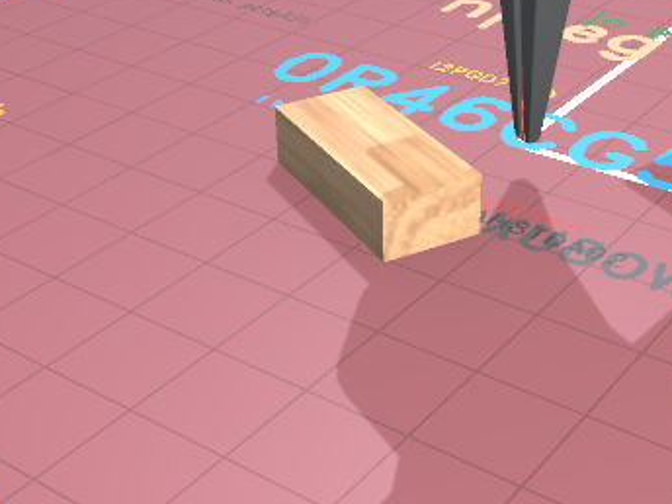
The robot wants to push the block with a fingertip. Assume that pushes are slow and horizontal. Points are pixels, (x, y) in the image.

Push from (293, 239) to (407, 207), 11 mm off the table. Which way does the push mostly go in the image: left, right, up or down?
right

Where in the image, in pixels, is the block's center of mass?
(372, 167)

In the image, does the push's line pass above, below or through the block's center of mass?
Below it

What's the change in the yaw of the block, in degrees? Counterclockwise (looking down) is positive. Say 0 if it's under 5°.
18
